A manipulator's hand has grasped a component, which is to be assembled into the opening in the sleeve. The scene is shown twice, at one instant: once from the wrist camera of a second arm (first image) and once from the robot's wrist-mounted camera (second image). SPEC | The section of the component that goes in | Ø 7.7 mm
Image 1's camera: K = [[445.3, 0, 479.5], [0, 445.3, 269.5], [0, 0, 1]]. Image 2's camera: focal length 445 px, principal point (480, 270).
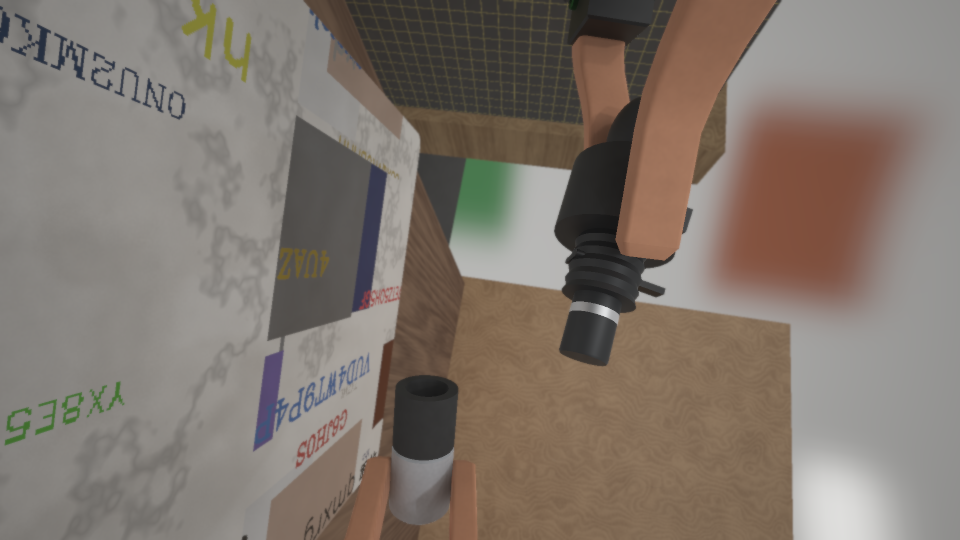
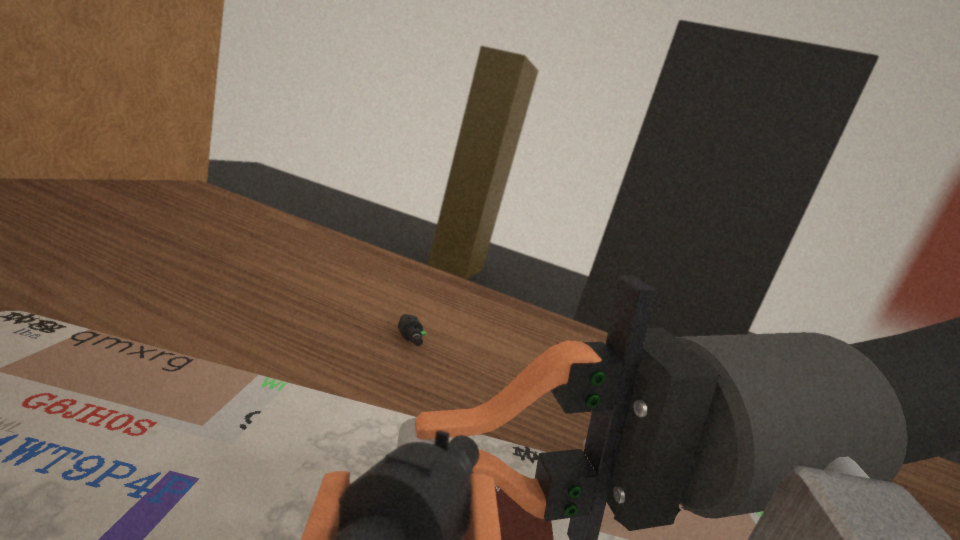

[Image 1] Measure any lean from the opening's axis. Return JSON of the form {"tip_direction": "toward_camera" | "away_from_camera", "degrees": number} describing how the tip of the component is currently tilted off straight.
{"tip_direction": "toward_camera", "degrees": 27}

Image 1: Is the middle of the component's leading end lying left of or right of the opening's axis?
right

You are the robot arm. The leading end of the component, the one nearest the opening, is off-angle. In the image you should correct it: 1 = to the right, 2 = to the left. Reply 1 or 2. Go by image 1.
1

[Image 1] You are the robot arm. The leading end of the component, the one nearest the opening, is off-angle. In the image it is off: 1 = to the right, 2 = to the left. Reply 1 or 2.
2

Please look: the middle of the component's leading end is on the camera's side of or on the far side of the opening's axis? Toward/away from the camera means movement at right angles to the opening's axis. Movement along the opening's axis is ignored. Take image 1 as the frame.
camera's side

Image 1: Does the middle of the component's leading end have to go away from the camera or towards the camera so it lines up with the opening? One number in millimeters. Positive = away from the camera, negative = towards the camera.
9.1
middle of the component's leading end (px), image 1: (582, 358)
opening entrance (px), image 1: (427, 387)
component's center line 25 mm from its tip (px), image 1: (618, 218)
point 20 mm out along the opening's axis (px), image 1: (434, 280)
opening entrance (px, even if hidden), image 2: (411, 491)
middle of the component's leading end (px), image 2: (464, 451)
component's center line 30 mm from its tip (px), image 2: (397, 525)
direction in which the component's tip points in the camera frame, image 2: [0.33, -0.02, 0.94]
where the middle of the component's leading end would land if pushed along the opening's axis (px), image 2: (462, 418)
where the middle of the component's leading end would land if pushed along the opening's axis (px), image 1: (574, 427)
